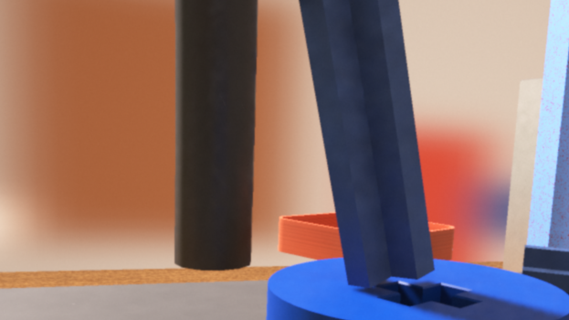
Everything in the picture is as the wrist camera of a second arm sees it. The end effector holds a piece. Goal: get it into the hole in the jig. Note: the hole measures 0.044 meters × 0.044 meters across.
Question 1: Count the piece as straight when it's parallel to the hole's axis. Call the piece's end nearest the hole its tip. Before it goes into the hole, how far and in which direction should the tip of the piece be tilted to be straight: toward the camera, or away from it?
6° toward the camera
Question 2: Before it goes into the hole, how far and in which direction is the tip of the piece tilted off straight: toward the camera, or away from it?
6° away from the camera
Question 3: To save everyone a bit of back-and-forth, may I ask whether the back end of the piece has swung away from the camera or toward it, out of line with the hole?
Toward
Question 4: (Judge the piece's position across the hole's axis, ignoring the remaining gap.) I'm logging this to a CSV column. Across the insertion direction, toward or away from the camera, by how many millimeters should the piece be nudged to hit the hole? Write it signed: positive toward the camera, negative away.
11
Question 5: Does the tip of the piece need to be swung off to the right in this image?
No.
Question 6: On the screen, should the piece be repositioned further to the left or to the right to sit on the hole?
It should be repositioned further to the right.
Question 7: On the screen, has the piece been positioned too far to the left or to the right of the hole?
It has been positioned too far to the left.
